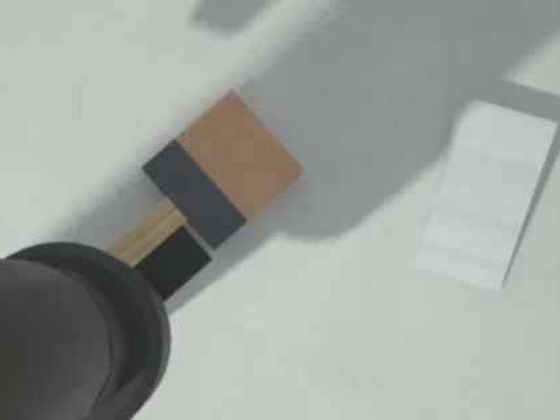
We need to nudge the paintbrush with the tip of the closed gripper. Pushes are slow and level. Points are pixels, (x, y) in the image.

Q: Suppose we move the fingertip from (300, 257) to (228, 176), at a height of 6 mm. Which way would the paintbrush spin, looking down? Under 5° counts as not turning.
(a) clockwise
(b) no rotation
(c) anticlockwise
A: c
